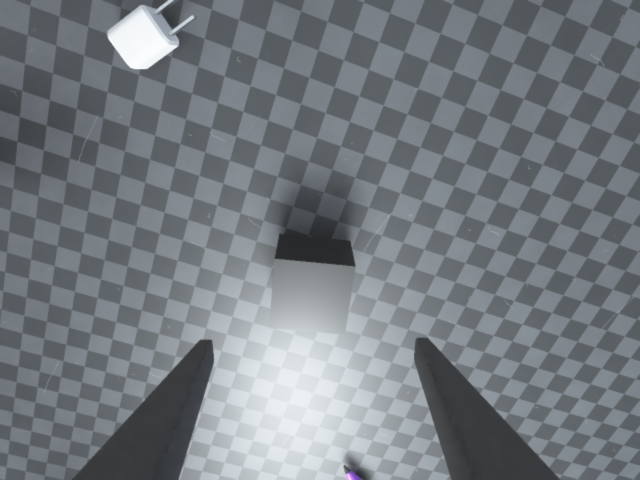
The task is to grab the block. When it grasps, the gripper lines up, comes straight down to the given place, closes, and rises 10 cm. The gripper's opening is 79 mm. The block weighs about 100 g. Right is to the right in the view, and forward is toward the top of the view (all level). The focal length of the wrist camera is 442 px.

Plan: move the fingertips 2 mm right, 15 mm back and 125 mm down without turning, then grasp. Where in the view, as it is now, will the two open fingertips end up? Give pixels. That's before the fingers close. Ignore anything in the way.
(257, 254) and (375, 253)

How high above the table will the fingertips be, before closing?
23 mm

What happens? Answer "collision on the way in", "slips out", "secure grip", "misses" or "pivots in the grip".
secure grip

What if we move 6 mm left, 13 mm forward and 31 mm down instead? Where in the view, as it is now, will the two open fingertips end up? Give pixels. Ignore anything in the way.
(210, 284) and (388, 282)

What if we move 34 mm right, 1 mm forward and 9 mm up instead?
(298, 362) and (510, 360)

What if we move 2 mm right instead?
(217, 349) and (418, 348)

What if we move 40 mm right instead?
(315, 349) and (515, 347)

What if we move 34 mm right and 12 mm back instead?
(300, 374) and (495, 372)

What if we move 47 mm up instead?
(179, 447) and (448, 444)

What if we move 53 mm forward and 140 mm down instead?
(251, 147) and (374, 147)

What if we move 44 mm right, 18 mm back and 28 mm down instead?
(324, 345) and (493, 343)
